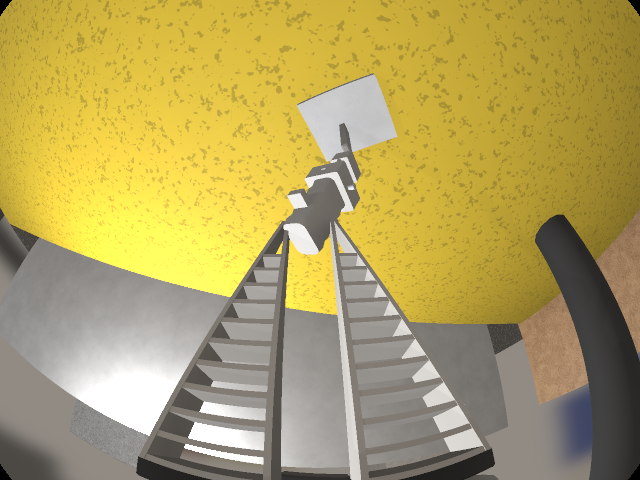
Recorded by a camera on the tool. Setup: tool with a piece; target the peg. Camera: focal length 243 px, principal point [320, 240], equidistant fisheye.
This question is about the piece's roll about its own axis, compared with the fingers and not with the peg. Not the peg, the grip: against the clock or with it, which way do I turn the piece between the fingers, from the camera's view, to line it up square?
with
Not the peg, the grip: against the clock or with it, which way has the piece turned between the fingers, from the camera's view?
against
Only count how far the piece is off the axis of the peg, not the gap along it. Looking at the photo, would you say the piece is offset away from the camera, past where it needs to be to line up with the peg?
No
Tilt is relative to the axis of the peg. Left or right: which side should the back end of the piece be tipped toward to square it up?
Right
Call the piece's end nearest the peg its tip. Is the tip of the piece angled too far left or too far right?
Too far right
